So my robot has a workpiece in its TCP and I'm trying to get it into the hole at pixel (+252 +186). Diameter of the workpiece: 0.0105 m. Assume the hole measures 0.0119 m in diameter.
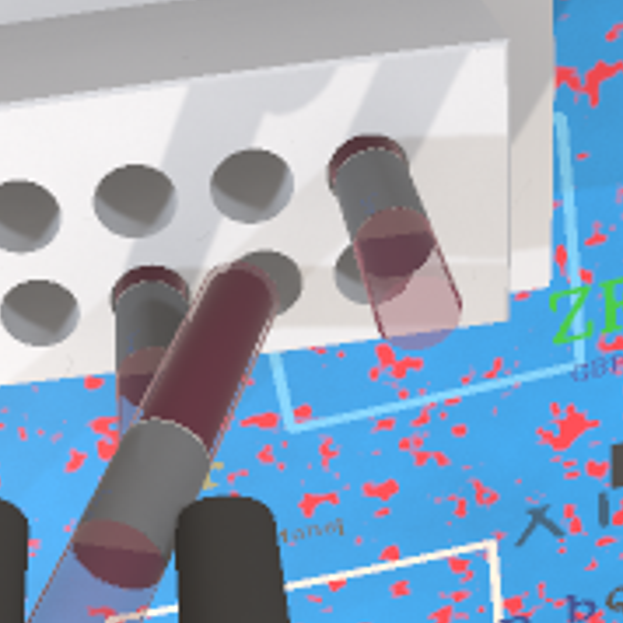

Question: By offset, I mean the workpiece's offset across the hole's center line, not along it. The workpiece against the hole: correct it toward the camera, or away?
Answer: toward the camera

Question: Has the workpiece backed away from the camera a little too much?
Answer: Yes

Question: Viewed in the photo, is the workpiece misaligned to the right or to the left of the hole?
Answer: Left

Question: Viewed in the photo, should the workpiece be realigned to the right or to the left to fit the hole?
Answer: Right

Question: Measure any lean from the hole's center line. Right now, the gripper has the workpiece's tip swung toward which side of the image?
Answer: Right
